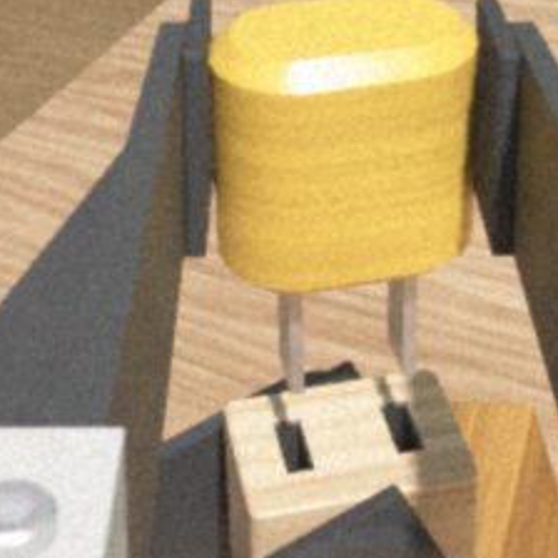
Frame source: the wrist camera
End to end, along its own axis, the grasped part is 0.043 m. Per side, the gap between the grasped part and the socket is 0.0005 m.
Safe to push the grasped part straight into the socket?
Yes. It's lined up and straight, so slide it straight in.
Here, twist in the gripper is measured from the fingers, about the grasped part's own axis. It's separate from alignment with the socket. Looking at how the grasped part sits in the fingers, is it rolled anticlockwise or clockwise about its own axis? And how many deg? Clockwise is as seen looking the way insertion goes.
anticlockwise, 12°
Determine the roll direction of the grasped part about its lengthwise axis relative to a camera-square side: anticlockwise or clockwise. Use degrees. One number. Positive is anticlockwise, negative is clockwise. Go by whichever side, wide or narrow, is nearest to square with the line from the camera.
14
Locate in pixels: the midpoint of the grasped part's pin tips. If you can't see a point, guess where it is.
[347, 368]
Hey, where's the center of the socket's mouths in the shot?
[347, 436]
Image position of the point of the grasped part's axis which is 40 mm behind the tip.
[343, 53]
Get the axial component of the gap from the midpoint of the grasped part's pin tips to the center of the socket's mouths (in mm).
9.4 mm
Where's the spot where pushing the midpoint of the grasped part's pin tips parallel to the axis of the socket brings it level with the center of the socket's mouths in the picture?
[347, 434]
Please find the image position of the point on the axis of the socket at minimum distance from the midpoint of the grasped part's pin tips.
[347, 369]
